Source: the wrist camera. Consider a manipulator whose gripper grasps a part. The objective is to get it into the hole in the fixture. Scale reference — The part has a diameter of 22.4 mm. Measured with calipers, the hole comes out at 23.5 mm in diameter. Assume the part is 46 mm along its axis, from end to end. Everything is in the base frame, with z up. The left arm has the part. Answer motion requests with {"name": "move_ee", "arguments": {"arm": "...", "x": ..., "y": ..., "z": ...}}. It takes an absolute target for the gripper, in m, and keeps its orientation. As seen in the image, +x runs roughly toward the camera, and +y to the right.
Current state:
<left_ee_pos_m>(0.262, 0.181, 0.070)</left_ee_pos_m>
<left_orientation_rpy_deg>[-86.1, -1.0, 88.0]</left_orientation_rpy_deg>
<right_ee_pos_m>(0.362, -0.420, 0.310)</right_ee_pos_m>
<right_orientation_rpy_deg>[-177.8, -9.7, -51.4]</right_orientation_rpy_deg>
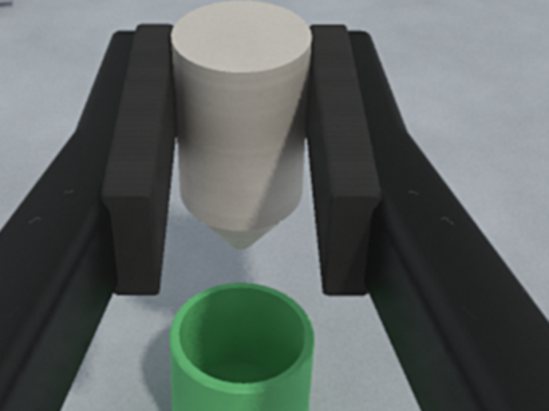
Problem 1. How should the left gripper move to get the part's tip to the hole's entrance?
{"name": "move_ee", "arguments": {"arm": "left", "x": 0.274, "y": 0.181, "z": 0.058}}
